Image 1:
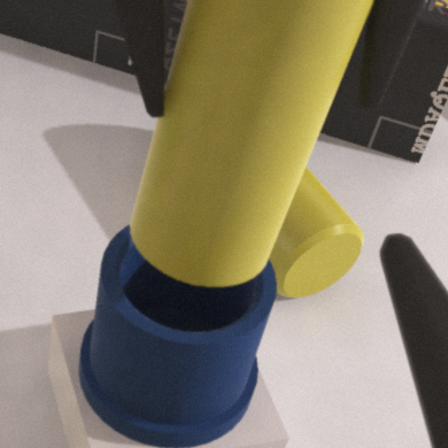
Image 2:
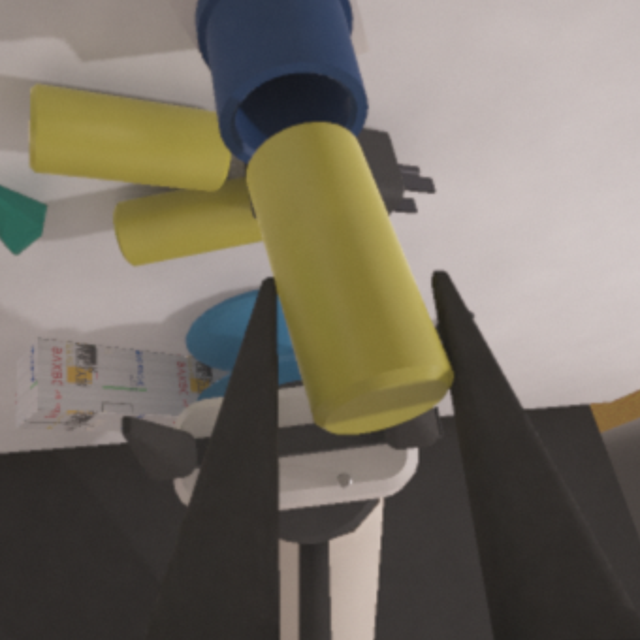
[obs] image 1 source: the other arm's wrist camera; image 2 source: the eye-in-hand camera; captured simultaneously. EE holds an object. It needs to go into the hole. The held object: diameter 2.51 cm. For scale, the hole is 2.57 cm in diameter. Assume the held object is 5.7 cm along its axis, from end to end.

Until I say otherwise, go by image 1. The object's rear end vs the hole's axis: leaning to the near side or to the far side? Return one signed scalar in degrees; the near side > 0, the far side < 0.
-6
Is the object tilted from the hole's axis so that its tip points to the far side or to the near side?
Near side
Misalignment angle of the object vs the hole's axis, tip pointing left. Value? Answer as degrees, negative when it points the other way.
+4
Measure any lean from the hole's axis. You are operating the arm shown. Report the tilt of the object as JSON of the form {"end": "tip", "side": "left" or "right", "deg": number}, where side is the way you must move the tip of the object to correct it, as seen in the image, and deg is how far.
{"end": "tip", "side": "right", "deg": 4}
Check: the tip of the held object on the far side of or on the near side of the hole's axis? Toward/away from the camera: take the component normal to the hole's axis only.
Near side
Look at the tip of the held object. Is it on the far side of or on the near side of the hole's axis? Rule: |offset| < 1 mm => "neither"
Near side
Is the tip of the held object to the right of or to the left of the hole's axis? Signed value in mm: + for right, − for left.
+0.3
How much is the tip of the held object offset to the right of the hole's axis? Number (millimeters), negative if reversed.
+0.3
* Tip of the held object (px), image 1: (197, 243)
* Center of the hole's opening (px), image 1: (188, 274)
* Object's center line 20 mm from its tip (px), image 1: (226, 153)
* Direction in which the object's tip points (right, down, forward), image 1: [-0.12, 0.69, 0.72]
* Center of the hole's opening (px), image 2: (294, 122)
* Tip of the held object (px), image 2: (302, 162)
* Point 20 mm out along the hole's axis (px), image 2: (310, 197)
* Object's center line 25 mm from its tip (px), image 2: (334, 256)
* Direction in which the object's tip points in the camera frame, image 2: [-0.25, -0.84, 0.47]
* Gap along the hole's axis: 10.0 mm
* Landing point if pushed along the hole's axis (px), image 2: (294, 126)
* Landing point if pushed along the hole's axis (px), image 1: (188, 280)
